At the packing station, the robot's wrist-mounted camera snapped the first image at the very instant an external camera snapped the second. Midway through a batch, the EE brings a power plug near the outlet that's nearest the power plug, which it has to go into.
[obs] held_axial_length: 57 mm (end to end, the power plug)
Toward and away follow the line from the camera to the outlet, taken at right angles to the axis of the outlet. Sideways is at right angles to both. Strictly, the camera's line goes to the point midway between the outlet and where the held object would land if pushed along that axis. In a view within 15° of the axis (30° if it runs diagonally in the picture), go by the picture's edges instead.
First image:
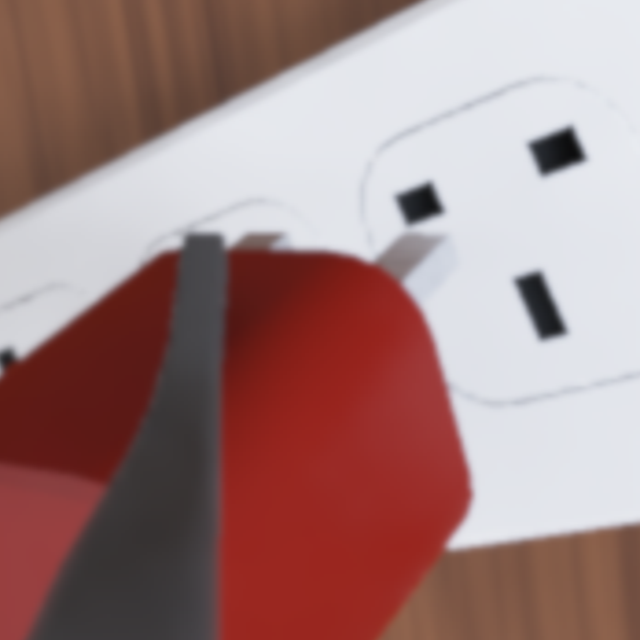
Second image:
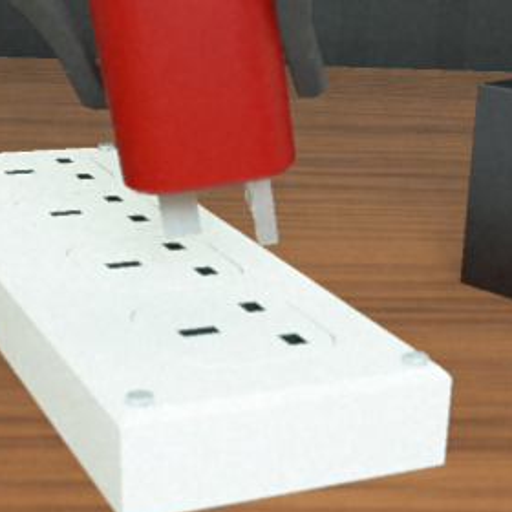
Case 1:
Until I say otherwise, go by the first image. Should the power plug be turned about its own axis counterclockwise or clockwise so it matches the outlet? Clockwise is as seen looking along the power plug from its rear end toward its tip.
Counterclockwise
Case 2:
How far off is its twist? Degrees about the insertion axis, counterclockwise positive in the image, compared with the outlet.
-18
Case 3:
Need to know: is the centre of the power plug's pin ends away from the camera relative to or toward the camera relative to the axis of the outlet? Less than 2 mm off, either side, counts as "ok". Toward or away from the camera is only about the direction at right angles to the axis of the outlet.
Away
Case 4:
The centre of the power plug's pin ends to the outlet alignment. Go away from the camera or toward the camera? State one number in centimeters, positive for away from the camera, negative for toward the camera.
-0.9
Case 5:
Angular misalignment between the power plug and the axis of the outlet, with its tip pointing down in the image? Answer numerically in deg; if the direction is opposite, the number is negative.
-10
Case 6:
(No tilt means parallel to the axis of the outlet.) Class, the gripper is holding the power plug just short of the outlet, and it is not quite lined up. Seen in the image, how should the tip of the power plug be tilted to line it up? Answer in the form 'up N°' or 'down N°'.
down 10°
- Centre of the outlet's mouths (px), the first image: (516, 249)
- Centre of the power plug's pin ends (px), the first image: (370, 317)
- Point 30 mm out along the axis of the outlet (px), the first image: (373, 336)
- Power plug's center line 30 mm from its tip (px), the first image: (224, 464)
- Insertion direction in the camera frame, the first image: [0.64, -0.27, 0.72]
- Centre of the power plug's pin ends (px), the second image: (218, 228)
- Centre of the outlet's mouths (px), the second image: (231, 327)
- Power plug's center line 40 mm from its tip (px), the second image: (187, 39)
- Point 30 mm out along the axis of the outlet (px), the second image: (233, 189)
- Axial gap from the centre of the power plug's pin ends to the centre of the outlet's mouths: 1.9 cm
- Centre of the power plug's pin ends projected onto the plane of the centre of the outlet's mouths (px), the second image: (217, 314)
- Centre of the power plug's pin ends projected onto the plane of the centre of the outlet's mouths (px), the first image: (459, 265)
